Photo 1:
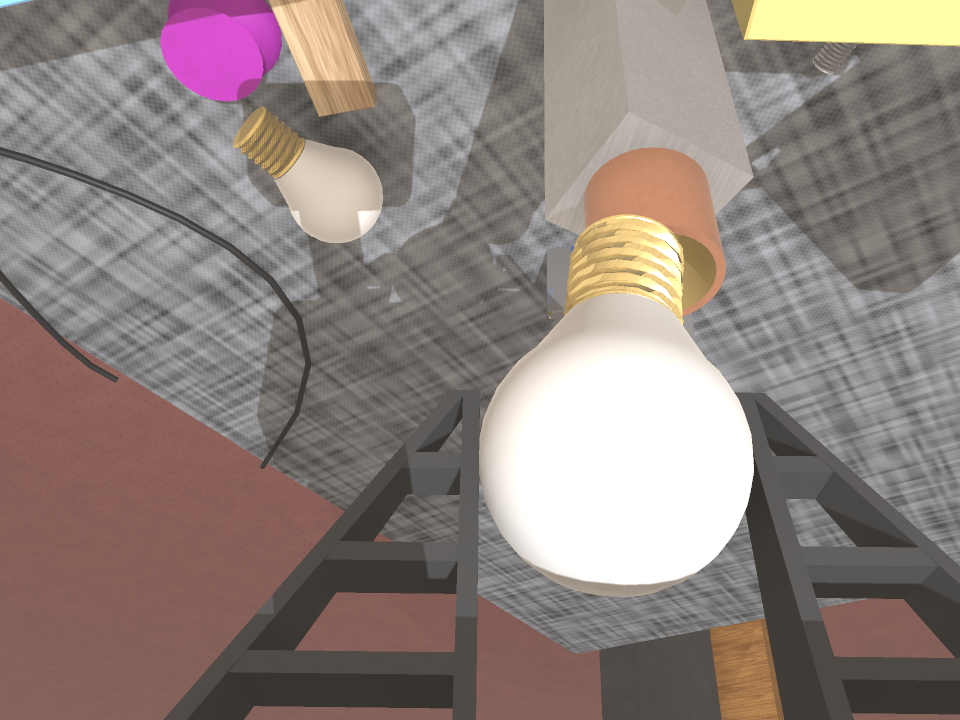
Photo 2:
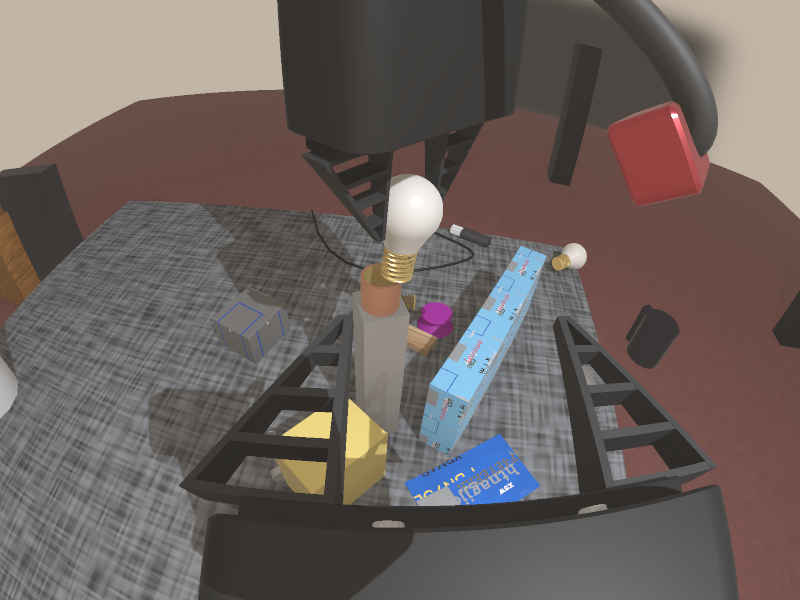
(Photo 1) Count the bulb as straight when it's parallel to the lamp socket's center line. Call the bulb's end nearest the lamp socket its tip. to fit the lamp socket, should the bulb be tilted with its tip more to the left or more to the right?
left

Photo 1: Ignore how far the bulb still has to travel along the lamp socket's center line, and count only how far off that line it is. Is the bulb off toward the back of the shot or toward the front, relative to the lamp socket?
Toward the front

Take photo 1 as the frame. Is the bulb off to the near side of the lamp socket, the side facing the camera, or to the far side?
near

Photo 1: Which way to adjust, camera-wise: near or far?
Far.

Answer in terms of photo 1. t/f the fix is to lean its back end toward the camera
false

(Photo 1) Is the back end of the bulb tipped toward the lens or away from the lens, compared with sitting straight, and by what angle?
Toward the lens, 2°

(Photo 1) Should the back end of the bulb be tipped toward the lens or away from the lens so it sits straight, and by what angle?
Away from the lens, 2°

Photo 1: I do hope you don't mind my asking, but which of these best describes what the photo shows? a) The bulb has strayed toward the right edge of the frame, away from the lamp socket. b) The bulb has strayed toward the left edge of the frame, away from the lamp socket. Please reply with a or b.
b

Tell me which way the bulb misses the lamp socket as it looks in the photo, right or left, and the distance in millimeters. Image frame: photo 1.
Left, 4.0 millimeters
